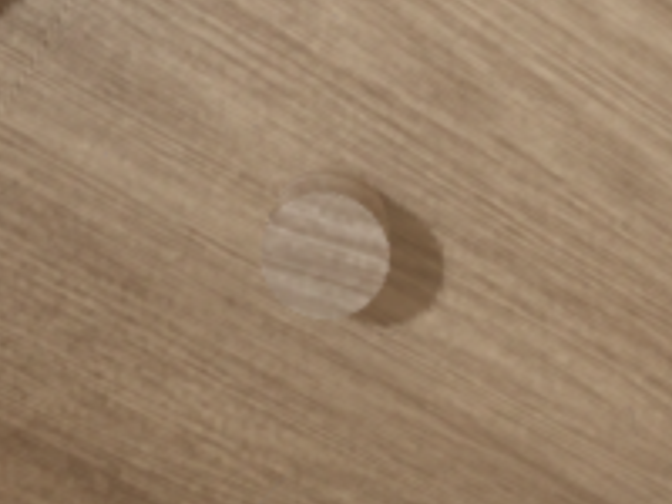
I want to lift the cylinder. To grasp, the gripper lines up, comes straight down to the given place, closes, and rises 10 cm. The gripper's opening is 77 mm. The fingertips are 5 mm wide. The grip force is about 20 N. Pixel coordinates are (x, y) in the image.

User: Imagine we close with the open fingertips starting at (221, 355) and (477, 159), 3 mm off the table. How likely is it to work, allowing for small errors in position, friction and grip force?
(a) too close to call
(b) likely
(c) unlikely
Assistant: a
